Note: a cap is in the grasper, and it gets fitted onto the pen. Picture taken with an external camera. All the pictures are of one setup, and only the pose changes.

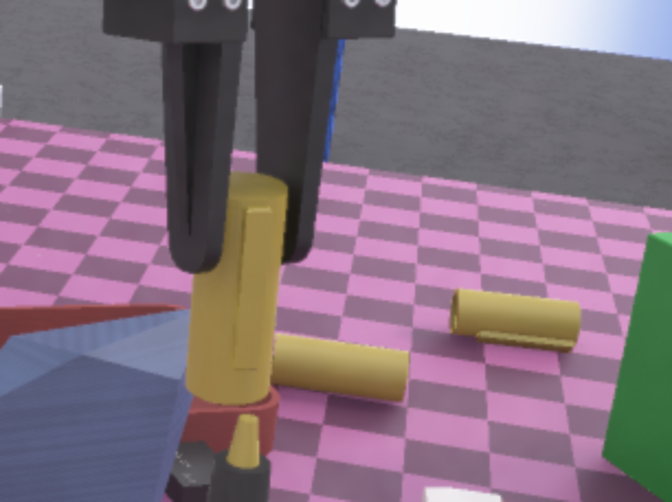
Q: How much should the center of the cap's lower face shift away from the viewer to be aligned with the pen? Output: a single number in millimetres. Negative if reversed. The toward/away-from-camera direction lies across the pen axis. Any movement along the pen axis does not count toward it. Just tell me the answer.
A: -7.8

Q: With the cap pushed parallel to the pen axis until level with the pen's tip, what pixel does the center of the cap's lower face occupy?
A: [225, 400]

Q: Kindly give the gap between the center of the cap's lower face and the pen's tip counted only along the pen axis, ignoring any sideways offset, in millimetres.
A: 3.2 mm

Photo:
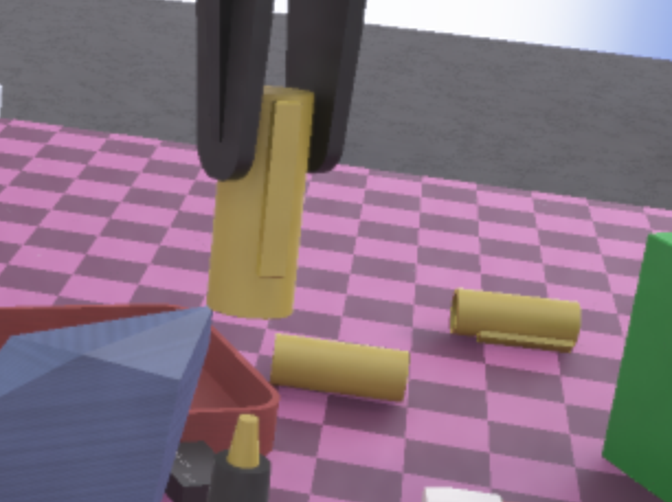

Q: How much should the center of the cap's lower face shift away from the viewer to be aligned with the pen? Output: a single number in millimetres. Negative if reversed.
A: -3.4

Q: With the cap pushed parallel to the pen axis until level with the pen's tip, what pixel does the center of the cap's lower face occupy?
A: [235, 410]

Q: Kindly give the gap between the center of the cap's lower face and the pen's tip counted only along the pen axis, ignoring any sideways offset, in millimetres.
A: 23.3 mm

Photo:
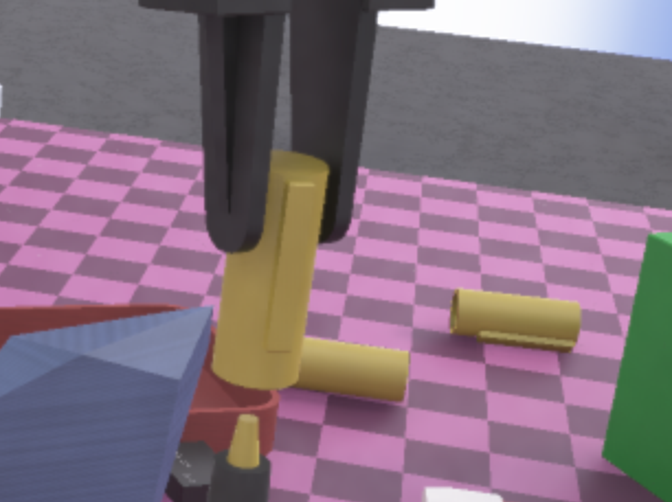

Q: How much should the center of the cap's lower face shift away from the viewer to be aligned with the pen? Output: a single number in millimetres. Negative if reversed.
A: 0.0

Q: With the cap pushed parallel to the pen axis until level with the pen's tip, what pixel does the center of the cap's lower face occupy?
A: [248, 418]

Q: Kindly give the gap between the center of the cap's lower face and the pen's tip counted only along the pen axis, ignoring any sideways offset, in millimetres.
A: 10.5 mm

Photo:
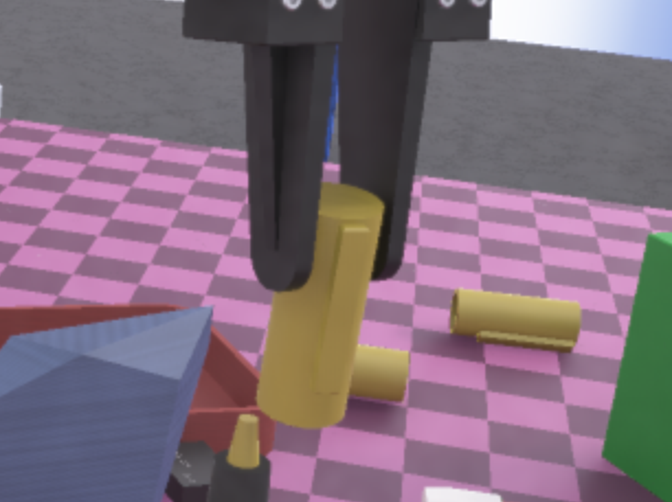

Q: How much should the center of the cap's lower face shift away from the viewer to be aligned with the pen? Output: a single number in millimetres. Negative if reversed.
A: 8.8

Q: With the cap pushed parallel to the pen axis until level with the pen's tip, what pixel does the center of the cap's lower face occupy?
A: [294, 442]

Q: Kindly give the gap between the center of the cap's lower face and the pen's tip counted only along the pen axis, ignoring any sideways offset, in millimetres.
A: 8.2 mm

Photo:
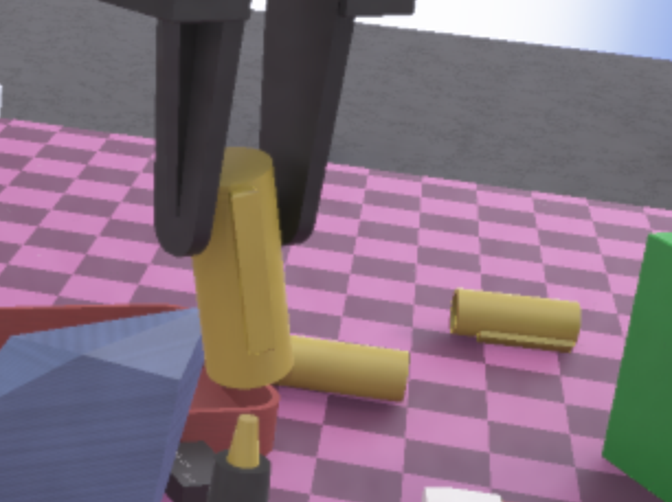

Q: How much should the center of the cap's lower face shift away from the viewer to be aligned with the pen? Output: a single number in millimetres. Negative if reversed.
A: 2.4

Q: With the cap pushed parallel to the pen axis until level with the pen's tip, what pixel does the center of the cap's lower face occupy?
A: [242, 421]

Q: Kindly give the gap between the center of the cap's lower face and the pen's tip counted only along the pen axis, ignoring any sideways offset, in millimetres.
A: 12.8 mm

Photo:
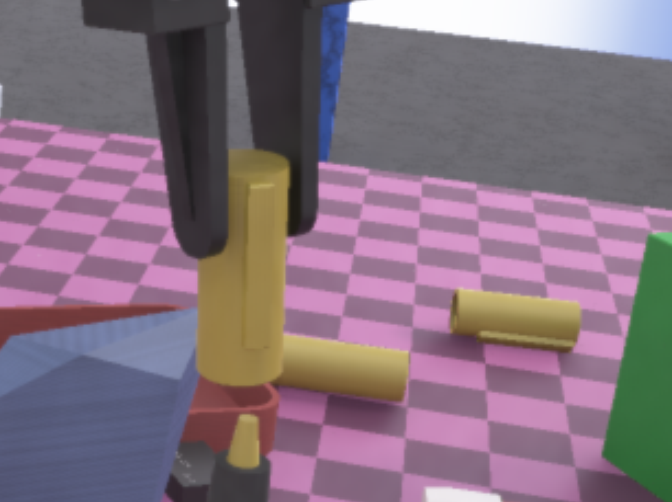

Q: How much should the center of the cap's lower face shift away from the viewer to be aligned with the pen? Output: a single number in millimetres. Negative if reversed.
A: -3.9

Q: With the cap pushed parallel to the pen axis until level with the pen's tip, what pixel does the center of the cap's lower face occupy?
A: [234, 408]

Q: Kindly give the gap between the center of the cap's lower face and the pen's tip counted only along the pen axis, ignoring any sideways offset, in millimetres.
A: 9.4 mm

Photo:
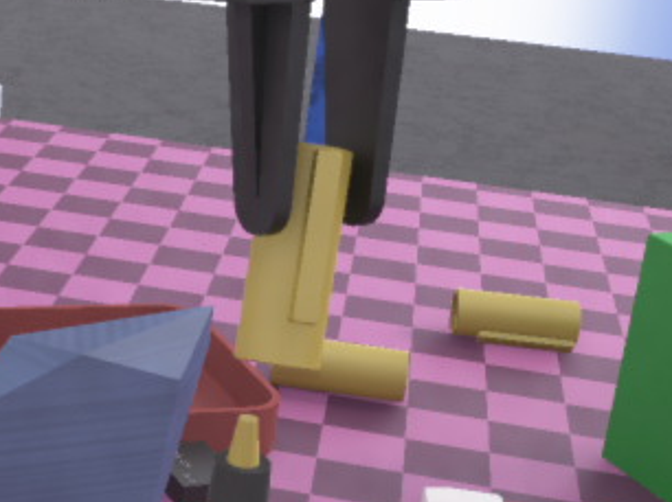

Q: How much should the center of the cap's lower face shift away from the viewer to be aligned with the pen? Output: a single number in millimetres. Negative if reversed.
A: -2.0

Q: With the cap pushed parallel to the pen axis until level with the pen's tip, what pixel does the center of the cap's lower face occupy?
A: [268, 417]

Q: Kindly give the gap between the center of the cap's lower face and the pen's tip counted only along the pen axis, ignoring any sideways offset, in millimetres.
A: 12.4 mm

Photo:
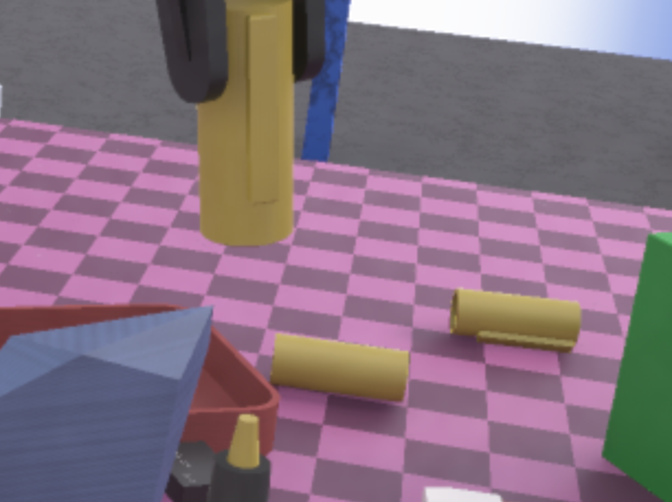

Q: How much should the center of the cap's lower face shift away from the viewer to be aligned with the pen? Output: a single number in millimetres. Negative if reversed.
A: 14.7

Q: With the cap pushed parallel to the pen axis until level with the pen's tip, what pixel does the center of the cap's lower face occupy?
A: [218, 443]

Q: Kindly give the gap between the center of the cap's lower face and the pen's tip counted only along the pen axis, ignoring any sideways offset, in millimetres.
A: 45.9 mm
